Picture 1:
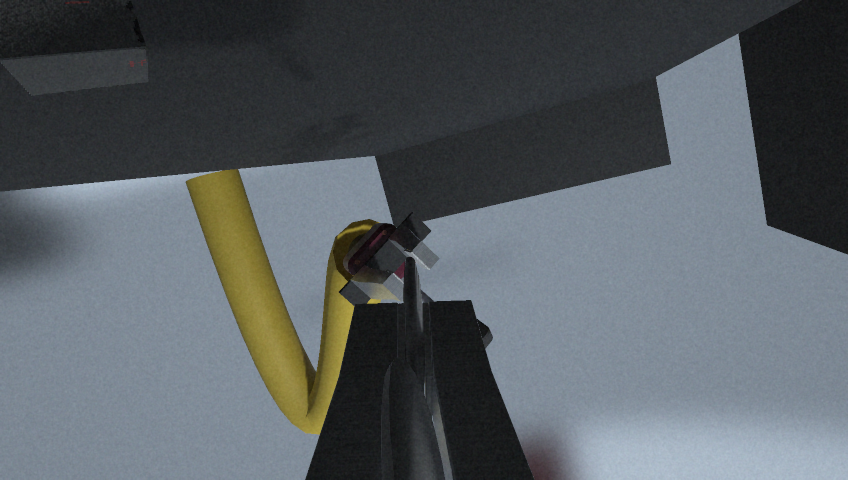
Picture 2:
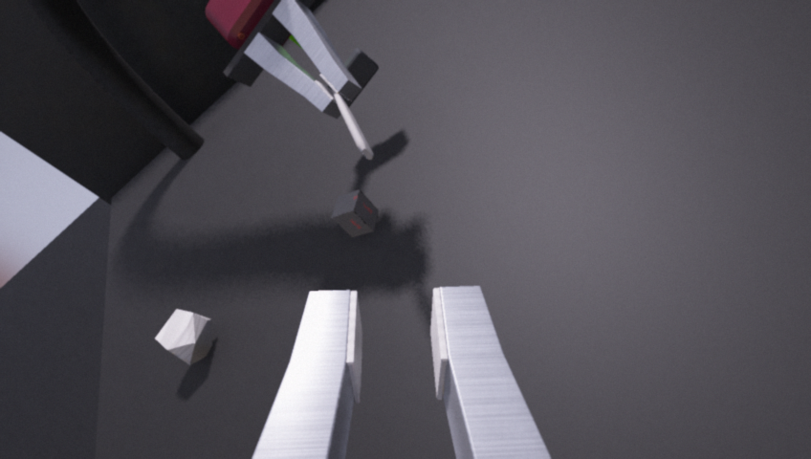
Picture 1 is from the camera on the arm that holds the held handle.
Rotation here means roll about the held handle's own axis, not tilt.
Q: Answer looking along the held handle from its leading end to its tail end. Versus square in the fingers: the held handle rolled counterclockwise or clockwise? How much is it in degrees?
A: Clockwise, 13°
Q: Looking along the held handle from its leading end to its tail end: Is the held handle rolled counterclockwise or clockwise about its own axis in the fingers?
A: Clockwise
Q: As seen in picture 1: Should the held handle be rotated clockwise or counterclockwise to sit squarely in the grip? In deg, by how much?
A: Clockwise, 13°
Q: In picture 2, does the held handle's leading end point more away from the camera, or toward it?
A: Toward
